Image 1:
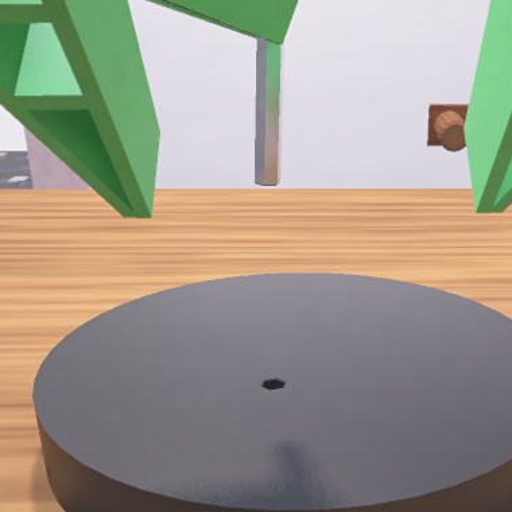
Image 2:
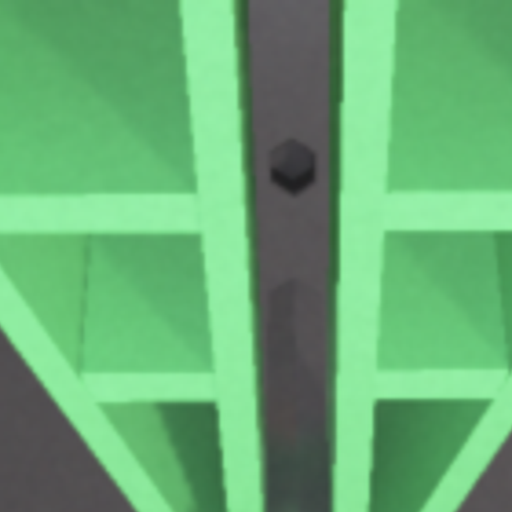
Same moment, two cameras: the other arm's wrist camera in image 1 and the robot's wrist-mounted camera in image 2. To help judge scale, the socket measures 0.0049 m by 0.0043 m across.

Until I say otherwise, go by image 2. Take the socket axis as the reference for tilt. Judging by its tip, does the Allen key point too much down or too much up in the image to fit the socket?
up

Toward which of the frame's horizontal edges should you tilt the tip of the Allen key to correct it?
Toward the bottom edge
